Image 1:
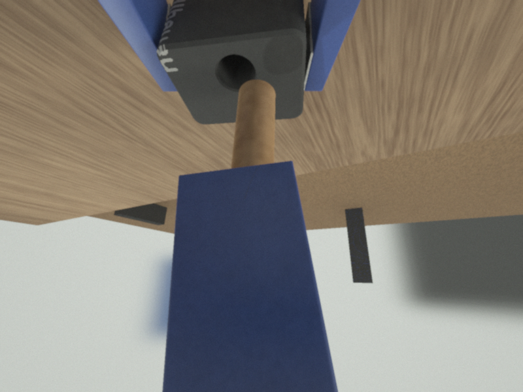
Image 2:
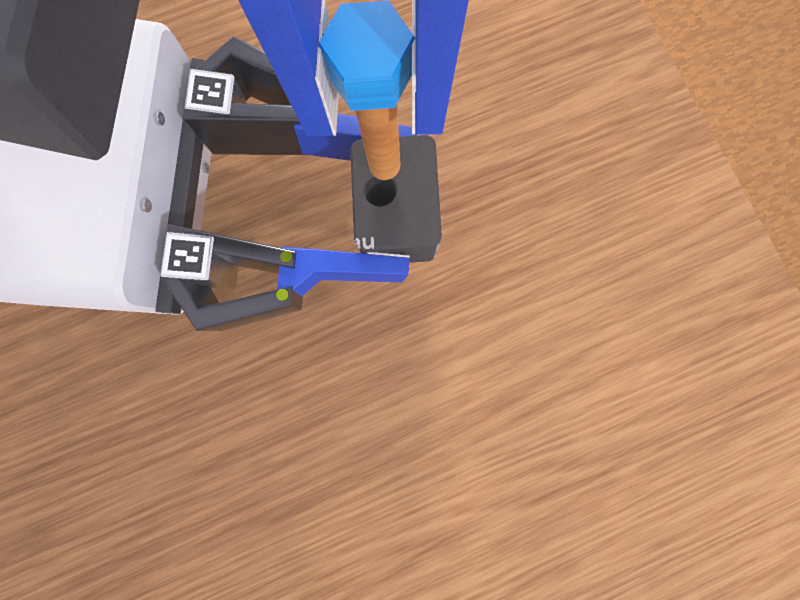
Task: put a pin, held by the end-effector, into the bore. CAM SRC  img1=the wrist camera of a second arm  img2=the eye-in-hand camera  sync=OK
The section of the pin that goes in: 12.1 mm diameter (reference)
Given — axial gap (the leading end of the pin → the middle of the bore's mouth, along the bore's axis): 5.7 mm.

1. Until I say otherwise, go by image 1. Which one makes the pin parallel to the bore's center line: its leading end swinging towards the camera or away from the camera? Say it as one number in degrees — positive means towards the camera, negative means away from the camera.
-1
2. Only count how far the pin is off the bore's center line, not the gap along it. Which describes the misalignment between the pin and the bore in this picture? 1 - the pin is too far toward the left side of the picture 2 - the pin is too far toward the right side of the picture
2
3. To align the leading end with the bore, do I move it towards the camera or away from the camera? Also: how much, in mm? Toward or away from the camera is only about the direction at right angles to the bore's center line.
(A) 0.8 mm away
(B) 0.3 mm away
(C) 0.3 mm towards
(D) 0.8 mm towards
D
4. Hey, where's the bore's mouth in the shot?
[236, 74]
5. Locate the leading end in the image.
[257, 92]
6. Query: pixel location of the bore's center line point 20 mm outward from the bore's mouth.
[231, 121]
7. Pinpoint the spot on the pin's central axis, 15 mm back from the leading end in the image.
[255, 128]
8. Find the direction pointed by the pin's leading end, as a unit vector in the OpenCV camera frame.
[0.04, -0.93, 0.38]
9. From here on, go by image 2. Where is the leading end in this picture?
[384, 166]
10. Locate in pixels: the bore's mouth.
[380, 190]
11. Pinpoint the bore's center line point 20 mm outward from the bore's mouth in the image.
[374, 166]
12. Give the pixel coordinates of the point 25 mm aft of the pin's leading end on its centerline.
[379, 128]
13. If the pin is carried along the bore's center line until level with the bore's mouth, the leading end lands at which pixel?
[386, 173]
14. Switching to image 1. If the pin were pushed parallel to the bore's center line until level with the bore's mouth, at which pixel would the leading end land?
[258, 79]
